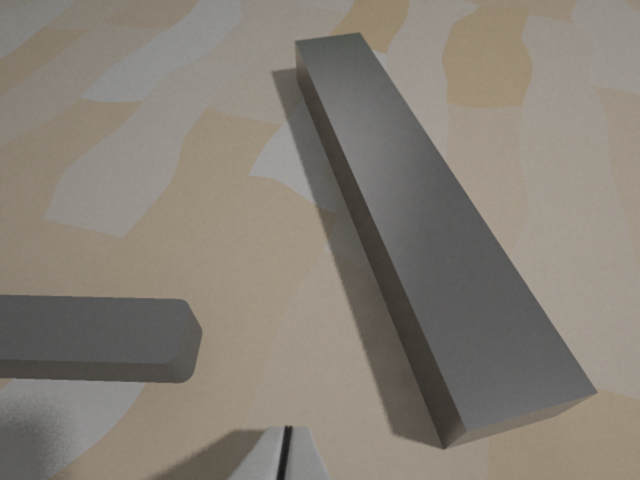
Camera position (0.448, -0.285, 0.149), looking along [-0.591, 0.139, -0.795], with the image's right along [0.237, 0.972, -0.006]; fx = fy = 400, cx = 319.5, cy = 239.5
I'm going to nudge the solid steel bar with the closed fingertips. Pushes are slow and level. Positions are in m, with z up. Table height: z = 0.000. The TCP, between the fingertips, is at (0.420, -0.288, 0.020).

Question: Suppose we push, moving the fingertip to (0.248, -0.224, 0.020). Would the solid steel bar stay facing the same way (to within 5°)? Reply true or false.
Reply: false

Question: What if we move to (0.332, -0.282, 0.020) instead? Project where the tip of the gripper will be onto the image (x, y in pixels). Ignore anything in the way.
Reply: (263, 212)

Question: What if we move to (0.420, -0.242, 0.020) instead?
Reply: (434, 393)

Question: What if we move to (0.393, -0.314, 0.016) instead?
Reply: (198, 369)
